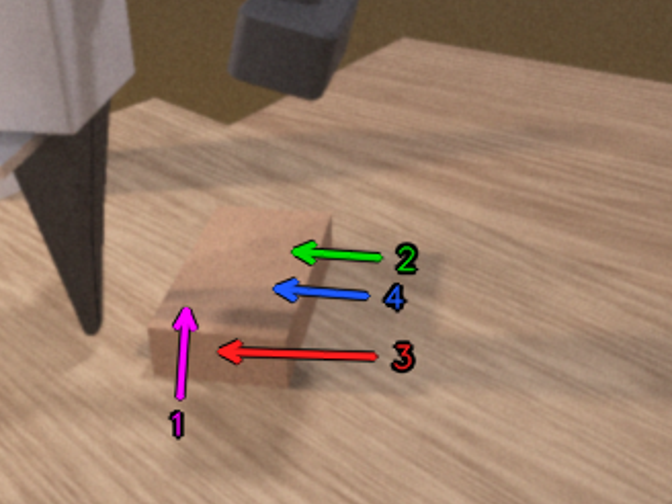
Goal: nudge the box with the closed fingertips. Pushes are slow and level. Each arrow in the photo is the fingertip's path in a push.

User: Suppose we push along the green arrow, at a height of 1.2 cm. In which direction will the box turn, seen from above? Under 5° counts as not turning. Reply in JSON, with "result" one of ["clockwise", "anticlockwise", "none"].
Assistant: {"result": "anticlockwise"}
